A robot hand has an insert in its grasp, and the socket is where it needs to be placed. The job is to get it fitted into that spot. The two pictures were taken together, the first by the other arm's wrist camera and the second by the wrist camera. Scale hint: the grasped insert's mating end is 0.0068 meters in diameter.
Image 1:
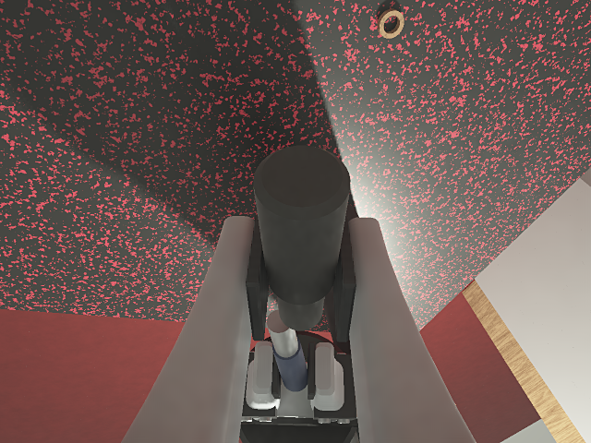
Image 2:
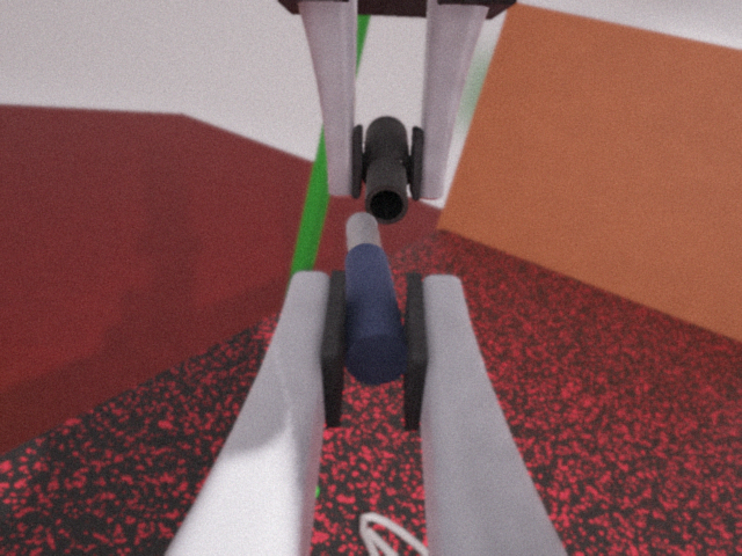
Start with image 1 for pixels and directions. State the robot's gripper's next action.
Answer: Swing the insert's back end 4.6° left and 4.9° farther from the camera, pivoting on its tip. Shift the insert 5 mm right and 1 mm closer to the camera. Then guide it straight in.
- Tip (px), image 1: (279, 320)
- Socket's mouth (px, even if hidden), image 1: (300, 309)
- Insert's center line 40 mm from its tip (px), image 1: (294, 372)
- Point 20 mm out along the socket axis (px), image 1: (300, 337)
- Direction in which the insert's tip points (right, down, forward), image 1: [-0.09, -0.62, -0.78]
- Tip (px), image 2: (361, 226)
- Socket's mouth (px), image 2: (386, 205)
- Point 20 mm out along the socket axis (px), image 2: (386, 250)
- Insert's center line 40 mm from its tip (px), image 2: (375, 338)
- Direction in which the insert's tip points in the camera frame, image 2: [-0.06, -0.51, 0.86]
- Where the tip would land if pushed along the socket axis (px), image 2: (363, 206)
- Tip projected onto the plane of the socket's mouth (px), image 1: (277, 306)
